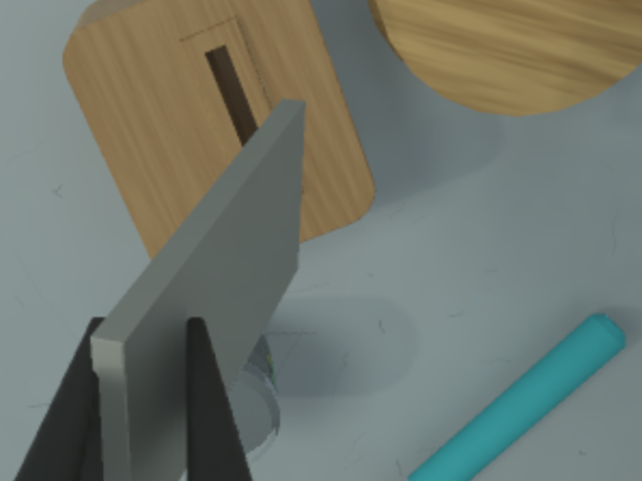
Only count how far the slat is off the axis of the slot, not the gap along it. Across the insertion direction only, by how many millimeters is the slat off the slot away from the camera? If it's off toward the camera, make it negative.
+1.4 mm
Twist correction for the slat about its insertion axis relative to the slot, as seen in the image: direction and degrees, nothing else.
counterclockwise 22.8°
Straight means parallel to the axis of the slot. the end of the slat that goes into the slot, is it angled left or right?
right
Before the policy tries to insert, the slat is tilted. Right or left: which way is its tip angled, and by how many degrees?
Right, 21.2 degrees
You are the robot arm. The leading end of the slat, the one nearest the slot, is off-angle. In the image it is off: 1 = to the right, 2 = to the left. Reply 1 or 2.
1
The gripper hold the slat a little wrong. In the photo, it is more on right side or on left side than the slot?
Right side
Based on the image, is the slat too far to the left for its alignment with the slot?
No
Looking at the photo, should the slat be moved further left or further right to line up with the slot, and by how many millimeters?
Further left, 5.3 mm
